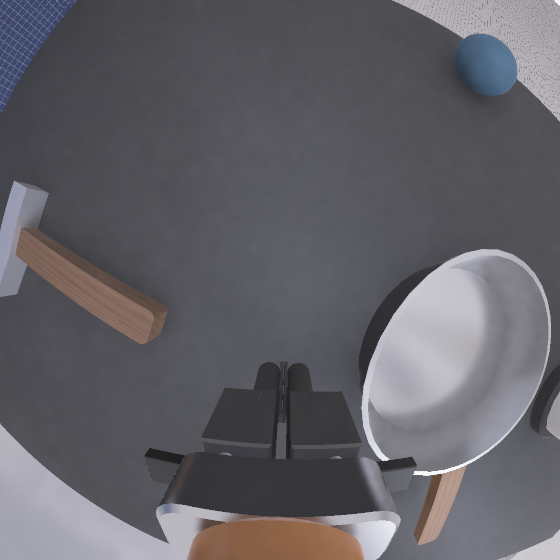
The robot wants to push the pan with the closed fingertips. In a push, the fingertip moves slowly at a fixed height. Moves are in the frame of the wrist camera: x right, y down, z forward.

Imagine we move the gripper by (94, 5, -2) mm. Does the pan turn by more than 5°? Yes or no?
No

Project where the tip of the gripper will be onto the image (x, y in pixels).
(422, 376)
